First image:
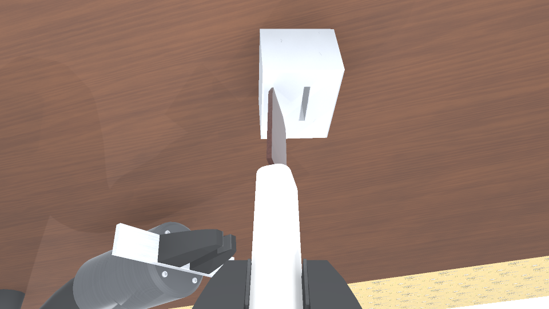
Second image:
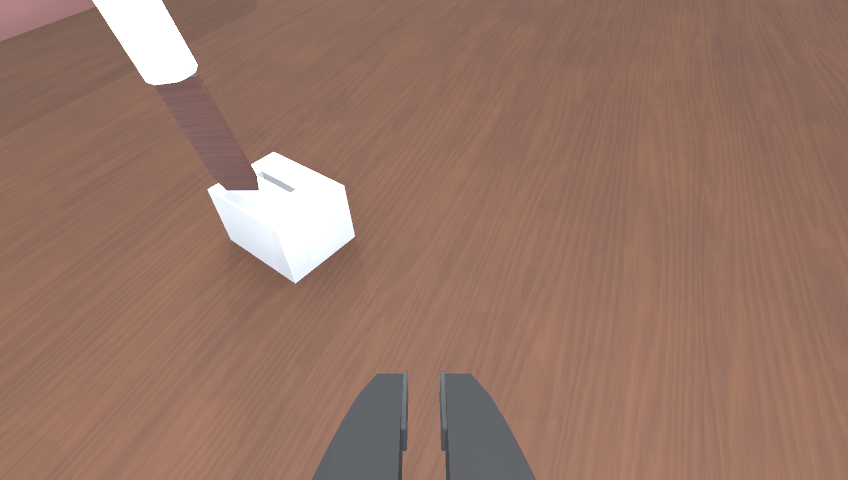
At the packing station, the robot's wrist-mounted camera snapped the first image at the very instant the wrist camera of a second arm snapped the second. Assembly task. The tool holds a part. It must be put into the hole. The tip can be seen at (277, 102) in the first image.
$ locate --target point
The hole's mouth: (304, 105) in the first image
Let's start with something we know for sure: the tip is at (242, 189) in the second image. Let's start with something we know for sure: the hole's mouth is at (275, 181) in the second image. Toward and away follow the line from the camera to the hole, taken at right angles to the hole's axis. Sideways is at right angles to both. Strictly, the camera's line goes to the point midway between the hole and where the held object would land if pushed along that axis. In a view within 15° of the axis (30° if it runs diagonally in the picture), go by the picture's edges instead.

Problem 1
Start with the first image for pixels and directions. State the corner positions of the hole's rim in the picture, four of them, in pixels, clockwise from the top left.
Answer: (304, 87), (310, 87), (304, 121), (299, 121)
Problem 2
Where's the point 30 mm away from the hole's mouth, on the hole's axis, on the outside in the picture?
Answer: (311, 147)
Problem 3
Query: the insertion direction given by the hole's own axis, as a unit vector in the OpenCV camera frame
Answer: [-0.07, -0.81, 0.59]
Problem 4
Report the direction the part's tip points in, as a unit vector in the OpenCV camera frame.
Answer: [0.00, -0.69, 0.73]
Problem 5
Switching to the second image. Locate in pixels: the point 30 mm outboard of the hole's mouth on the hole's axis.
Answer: (257, 128)
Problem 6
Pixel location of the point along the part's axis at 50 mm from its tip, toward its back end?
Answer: (184, 93)
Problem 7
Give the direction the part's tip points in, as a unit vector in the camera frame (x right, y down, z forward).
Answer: [0.24, 0.74, 0.63]
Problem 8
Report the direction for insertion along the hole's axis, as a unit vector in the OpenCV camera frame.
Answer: [0.05, 0.73, 0.68]
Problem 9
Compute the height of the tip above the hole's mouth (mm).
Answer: 2.4 mm
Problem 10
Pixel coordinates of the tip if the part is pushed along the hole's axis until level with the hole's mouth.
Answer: (244, 193)
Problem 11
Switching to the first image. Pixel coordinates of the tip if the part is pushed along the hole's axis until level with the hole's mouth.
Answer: (277, 99)
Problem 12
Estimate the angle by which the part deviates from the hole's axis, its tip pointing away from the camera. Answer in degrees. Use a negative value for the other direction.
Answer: +11
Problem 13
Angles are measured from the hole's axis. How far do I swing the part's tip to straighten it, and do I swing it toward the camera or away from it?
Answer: 11°, toward the camera
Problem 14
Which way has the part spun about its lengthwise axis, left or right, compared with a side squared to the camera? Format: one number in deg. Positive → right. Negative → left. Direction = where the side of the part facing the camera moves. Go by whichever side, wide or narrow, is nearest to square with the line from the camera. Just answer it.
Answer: -15
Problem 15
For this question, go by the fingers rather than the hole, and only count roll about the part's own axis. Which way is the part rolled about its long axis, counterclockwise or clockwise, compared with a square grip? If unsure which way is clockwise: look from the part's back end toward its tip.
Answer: Counterclockwise
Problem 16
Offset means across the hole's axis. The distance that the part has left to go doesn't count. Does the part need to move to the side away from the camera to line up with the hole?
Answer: Yes
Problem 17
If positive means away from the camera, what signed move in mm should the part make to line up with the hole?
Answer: +7.4 mm
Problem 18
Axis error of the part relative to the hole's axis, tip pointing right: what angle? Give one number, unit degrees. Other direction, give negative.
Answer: +3
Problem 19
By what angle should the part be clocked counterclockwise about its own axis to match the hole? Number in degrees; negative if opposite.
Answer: -18
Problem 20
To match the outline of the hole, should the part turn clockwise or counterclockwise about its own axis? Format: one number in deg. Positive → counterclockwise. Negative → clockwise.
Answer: -18
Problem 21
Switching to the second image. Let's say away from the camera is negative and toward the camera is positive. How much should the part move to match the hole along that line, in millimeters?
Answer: -2.6 mm
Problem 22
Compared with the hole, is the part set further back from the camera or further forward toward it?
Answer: Further forward
